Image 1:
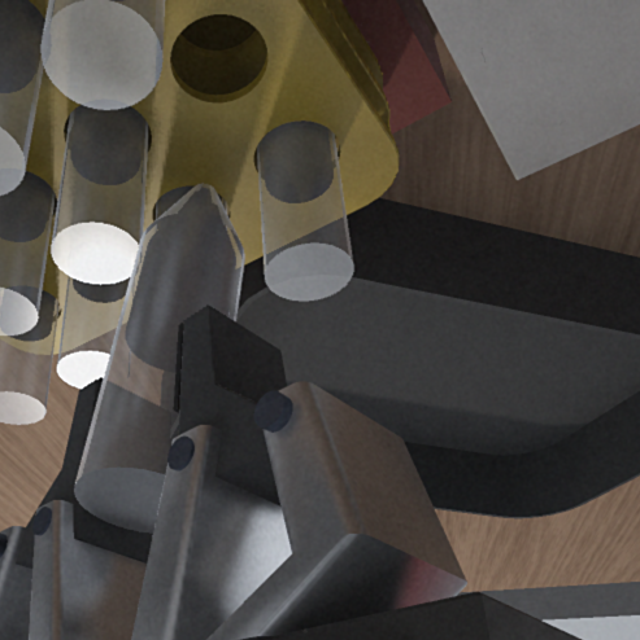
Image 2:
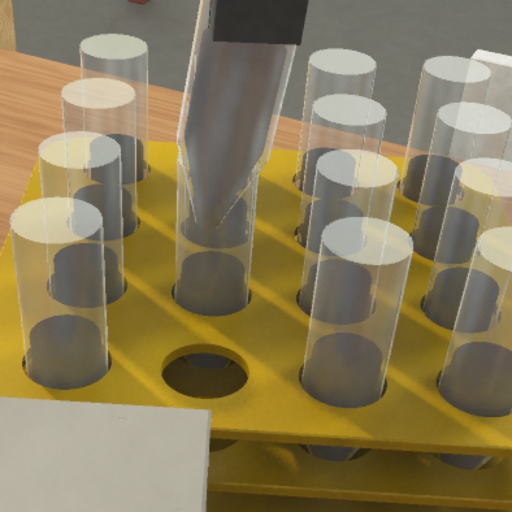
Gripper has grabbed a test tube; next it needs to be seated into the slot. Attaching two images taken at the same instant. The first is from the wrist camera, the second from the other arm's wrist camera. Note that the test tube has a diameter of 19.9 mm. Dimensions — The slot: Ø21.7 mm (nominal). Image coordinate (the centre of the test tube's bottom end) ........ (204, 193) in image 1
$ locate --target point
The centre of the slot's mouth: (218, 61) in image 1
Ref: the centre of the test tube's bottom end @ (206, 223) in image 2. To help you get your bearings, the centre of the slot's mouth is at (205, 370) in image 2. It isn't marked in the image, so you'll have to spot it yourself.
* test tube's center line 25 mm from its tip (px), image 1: (186, 282)
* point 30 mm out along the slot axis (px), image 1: (221, 152)
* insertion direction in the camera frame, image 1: [0.01, -0.85, 0.52]
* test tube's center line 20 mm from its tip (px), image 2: (225, 136)
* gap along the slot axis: 37.0 mm
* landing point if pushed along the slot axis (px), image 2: (200, 356)
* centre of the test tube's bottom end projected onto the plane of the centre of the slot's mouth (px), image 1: (203, 78)
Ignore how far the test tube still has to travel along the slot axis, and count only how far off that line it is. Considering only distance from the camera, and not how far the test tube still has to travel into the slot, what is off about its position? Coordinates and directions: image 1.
It is too far from the camera
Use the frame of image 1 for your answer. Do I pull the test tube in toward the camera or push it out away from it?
Pull it in toward the camera, 4.1 mm.
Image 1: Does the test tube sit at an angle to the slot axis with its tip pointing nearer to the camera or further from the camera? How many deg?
5° further
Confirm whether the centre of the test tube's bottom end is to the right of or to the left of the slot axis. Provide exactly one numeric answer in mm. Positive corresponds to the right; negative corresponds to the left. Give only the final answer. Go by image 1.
-3.5
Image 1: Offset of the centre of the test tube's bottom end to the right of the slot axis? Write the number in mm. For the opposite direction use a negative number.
-3.5
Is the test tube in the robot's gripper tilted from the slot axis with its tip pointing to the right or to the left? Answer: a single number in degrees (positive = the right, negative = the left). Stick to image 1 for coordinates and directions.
8
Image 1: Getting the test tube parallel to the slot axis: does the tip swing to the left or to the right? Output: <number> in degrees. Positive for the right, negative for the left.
-8
